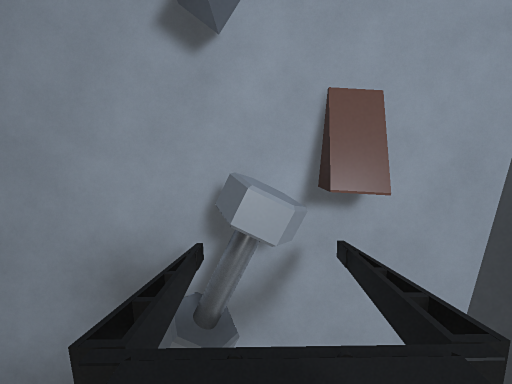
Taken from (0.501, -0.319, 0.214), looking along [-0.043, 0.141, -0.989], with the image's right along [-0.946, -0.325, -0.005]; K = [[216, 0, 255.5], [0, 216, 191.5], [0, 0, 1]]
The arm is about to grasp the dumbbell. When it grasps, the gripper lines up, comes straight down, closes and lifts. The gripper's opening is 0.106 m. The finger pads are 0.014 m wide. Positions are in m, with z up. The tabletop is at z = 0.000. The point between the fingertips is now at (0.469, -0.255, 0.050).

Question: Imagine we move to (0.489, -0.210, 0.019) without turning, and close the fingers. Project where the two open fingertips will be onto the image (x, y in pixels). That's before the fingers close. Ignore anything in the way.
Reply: (178, 272) and (287, 270)

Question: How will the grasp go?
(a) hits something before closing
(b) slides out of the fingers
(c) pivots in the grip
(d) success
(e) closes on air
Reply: c
